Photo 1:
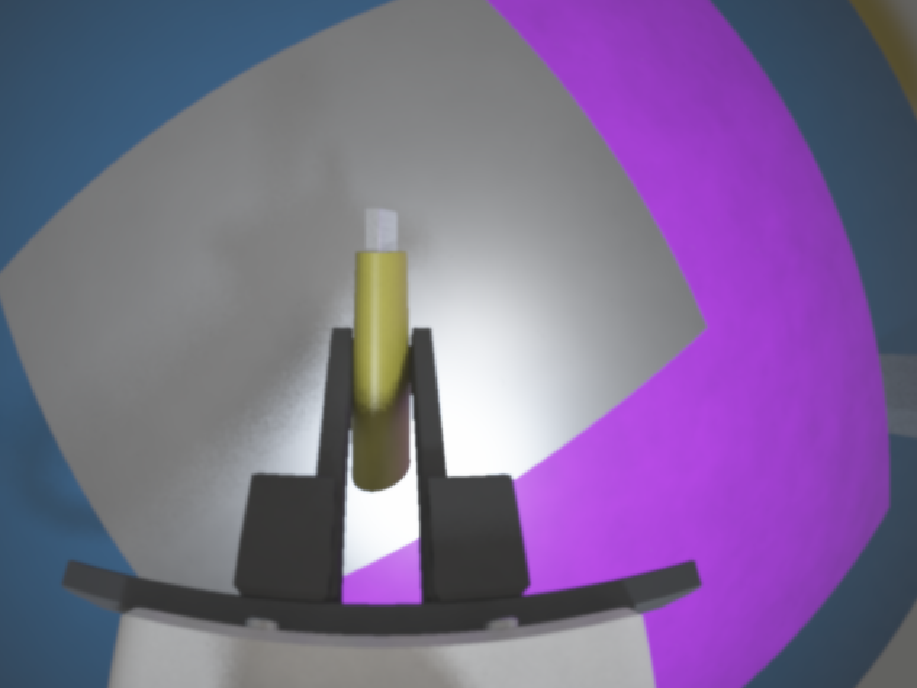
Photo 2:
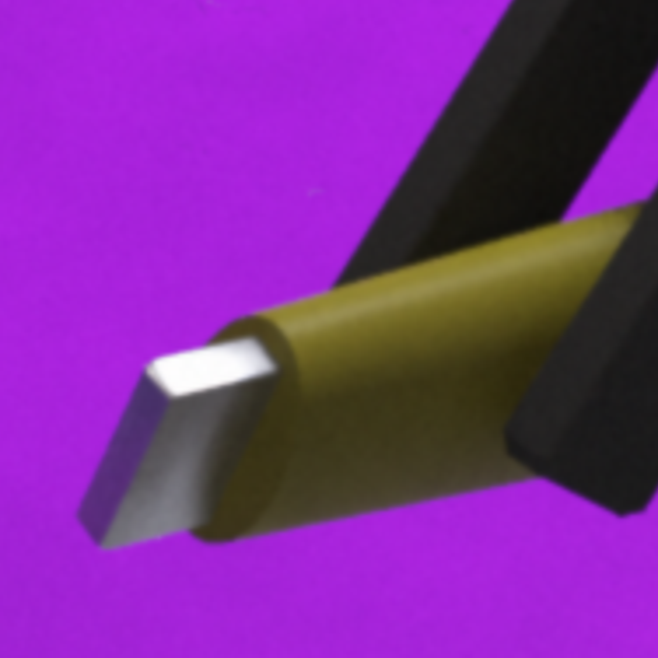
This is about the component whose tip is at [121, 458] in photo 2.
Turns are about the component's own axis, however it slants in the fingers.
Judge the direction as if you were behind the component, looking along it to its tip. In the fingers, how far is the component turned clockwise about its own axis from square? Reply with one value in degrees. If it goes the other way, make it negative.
-16
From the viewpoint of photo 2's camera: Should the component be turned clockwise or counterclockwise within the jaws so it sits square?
Counterclockwise
